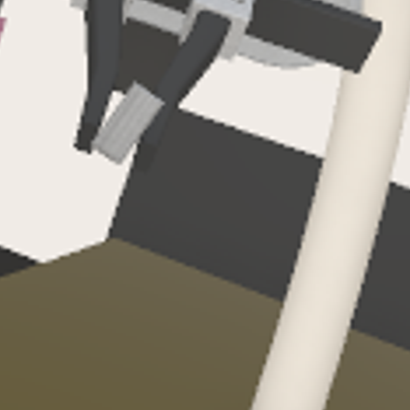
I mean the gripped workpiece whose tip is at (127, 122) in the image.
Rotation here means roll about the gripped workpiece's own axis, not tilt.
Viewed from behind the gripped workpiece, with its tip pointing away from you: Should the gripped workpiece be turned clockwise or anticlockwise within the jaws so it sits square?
clockwise
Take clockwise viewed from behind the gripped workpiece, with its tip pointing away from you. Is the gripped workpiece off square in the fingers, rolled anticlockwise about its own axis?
yes
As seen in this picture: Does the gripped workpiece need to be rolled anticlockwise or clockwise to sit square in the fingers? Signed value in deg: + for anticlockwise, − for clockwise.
16.3
